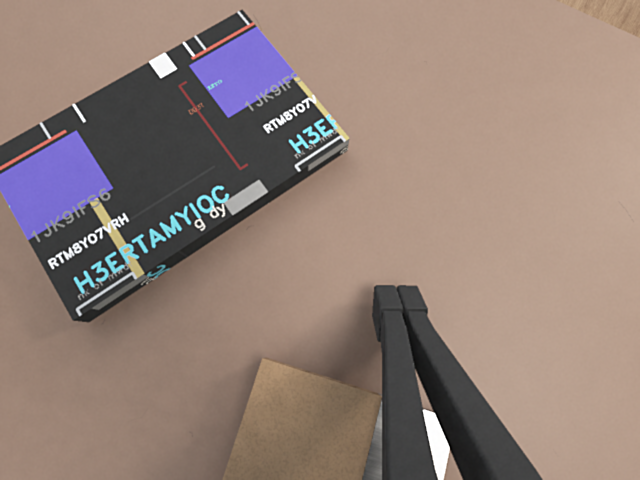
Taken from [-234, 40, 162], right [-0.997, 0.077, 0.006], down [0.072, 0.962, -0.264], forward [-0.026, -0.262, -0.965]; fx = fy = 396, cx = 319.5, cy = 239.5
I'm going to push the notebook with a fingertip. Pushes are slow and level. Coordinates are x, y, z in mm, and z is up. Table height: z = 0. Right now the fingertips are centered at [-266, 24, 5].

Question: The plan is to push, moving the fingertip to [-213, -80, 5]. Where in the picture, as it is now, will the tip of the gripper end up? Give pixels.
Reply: [251, 82]

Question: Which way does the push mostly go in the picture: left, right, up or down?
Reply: up

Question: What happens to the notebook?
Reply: It slides, and turns counterclockwise by about 35° (seen from above).

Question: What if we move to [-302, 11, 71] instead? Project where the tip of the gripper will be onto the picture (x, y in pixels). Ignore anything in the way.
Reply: [580, 205]

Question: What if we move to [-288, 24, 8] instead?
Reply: [451, 296]

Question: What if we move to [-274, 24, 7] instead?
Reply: [415, 299]

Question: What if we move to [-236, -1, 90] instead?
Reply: [311, 137]
